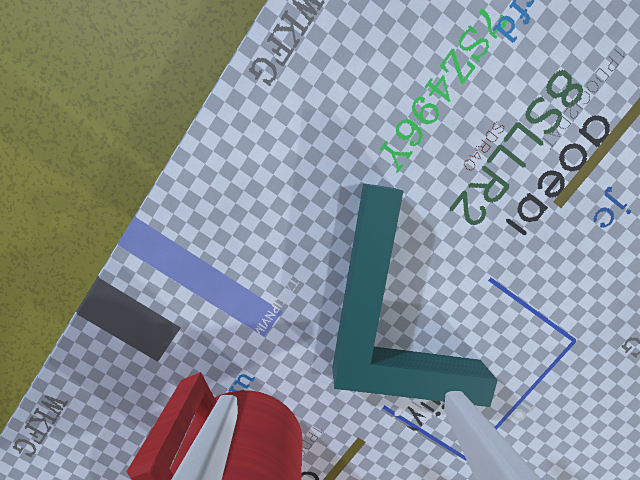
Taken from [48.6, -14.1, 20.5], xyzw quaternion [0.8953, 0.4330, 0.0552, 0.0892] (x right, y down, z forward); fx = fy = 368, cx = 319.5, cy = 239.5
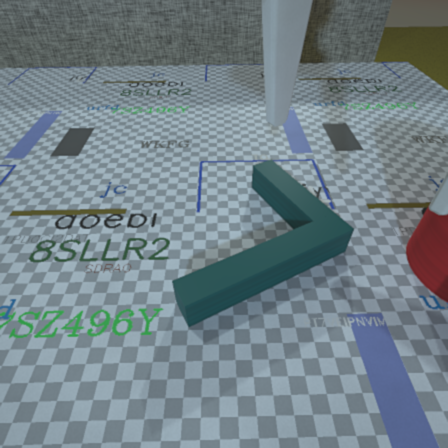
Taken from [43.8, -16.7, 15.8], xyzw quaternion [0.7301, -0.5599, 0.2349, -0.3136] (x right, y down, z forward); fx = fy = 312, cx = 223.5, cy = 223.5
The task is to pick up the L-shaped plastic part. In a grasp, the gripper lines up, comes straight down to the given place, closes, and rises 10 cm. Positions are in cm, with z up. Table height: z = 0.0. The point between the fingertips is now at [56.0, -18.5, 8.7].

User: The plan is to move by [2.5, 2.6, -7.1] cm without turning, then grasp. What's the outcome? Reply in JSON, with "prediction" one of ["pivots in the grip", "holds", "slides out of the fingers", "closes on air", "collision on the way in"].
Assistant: {"prediction": "holds"}

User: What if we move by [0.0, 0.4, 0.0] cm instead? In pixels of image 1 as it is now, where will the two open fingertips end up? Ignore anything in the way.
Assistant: [246, 398] and [455, 394]
